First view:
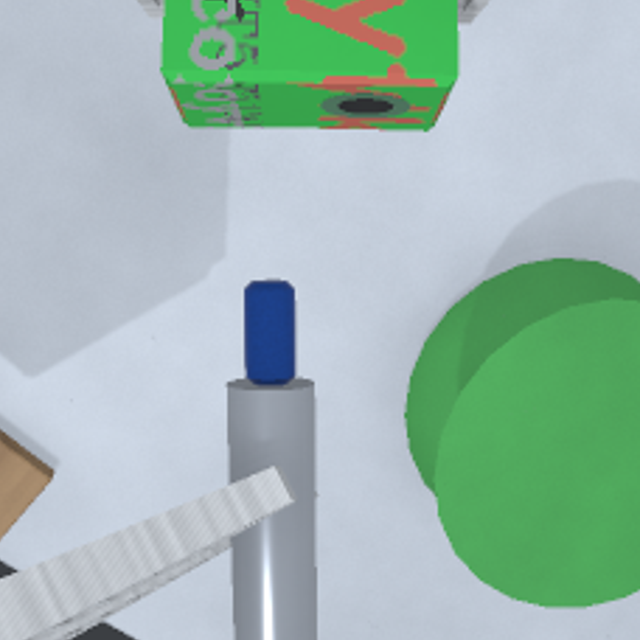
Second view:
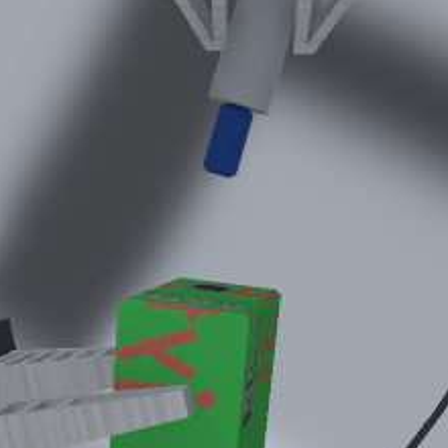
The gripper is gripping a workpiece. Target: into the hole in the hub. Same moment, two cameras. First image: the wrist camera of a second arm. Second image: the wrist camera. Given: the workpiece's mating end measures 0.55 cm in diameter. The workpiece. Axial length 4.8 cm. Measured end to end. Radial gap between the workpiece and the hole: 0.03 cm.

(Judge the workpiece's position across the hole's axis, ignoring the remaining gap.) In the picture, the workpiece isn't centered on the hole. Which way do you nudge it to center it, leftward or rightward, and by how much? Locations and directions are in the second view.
Rightward, 0.7 mm

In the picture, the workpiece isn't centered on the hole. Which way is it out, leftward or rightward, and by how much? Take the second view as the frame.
Leftward, 0.7 mm

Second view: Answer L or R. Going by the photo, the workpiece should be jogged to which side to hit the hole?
R

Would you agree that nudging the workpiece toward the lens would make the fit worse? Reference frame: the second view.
Yes

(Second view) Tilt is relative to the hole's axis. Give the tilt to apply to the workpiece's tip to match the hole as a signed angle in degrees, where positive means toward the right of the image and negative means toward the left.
+10°
